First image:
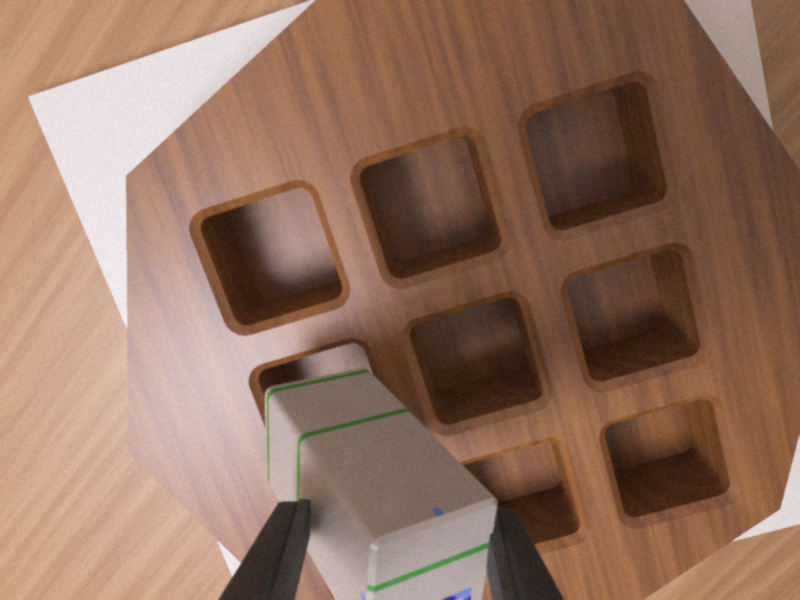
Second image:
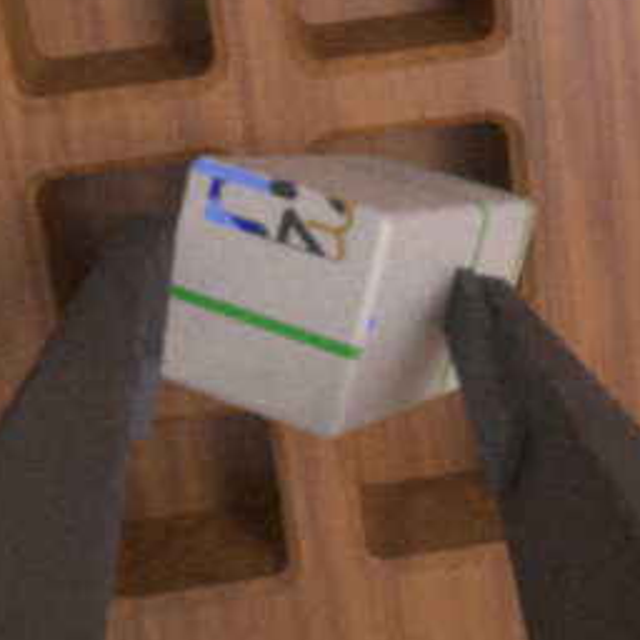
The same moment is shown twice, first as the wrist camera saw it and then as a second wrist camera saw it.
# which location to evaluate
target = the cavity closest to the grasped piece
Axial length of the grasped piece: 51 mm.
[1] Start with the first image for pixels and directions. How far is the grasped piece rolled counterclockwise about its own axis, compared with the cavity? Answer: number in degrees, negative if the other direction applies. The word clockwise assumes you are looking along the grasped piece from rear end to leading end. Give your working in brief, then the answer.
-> Across its leading end, its midline runs from (267, 433) to (361, 411)
Matched to the cavity, that would run from (270, 447) to (359, 398)
So it's rolled about 19° clockwise
=> -19
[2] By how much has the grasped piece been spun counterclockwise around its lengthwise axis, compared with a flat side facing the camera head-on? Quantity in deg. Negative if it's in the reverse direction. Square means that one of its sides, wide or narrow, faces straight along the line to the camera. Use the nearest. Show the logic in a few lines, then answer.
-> Across its leading end, its midline runs from (267, 433) to (361, 411)
Square to the camera, that would run from (275, 453) to (356, 390)
So it's rolled about 31° clockwise
=> -31
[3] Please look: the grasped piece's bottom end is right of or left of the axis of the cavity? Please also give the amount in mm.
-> left, 1.0 mm
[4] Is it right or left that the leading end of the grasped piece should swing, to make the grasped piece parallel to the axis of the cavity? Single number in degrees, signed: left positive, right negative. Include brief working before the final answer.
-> Leading end at (316, 421)
50 mm back along its center line: (430, 573)
If it were straight, that would be at (274, 555)
The difference has a component of 159.9 px right
At about 6.06 px/mm, that's 159.9 / 6.06 = 26.4 mm
Its rear end leans asin(26.4 / 50) = 32° that way, so its leading end points left
=> -32
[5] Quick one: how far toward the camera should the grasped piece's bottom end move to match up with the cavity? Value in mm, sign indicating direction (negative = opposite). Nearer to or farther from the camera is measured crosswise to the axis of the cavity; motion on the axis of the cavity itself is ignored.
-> -1.3
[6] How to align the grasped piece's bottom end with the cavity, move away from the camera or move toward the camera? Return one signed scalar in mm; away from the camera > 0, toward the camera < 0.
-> +1.3
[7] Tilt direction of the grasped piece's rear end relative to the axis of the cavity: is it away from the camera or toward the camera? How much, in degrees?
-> away, 1 deg
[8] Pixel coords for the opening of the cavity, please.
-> (324, 409)
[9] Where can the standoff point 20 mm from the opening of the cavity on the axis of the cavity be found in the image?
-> (313, 446)
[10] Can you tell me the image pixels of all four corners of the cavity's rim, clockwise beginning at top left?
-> (252, 374), (360, 342), (394, 443), (290, 472)
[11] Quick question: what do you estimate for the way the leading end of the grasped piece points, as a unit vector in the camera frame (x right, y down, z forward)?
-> [-0.49, -0.37, 0.79]
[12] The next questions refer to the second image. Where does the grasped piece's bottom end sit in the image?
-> (431, 264)
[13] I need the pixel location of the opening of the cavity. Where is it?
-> (421, 226)
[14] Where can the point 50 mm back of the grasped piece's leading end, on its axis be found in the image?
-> (264, 294)
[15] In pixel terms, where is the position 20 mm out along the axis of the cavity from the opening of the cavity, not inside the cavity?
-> (437, 277)
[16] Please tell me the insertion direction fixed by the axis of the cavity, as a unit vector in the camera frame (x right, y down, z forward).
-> [-0.11, -0.26, 0.96]
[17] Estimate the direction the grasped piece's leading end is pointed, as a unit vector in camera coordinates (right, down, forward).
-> [0.36, 0.02, 0.93]
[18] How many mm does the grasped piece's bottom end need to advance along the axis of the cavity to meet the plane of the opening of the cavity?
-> 10.6 mm
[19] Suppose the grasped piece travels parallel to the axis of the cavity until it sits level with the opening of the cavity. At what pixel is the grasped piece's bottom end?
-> (423, 237)
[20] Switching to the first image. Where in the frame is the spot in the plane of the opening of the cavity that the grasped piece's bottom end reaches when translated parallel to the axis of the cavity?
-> (322, 403)
